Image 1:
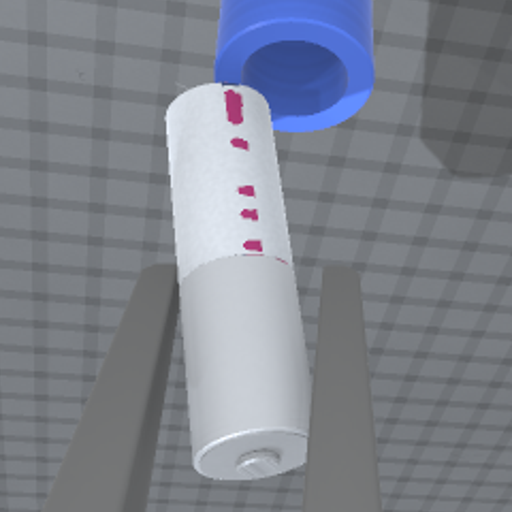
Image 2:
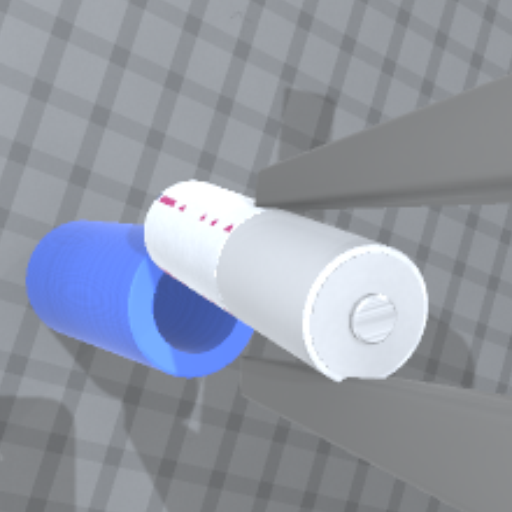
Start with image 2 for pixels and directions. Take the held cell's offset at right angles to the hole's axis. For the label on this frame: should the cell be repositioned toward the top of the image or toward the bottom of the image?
Bottom
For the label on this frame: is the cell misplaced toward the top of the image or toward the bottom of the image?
Top
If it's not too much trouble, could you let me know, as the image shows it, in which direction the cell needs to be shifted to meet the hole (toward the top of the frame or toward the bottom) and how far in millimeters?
Toward the bottom of the frame, 10.7 mm
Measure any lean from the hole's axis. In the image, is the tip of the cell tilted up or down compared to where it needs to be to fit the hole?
up
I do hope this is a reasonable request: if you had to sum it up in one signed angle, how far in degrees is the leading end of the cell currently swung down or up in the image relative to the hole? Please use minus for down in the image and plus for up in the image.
+8.7°
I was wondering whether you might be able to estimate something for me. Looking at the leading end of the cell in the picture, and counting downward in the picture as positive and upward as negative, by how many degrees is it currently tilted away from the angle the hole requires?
-8.7°
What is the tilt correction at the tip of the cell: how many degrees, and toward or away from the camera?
5.2° toward the camera
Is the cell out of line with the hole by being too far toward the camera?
Yes
